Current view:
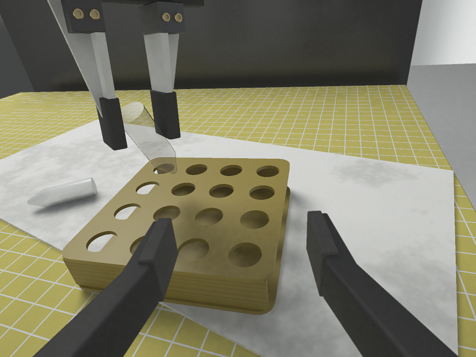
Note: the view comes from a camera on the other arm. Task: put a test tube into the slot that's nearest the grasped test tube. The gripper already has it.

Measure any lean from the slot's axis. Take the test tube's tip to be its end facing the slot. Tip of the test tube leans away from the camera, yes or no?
Yes
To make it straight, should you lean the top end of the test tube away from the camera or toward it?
away
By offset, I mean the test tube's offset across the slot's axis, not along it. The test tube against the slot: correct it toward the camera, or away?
away
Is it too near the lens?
Yes
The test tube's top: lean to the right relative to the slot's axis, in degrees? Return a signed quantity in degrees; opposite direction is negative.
-16.7
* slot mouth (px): [183, 189]
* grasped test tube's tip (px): [174, 171]
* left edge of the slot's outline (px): [171, 191]
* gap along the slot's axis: 21.2 mm
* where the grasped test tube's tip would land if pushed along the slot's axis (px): [179, 193]
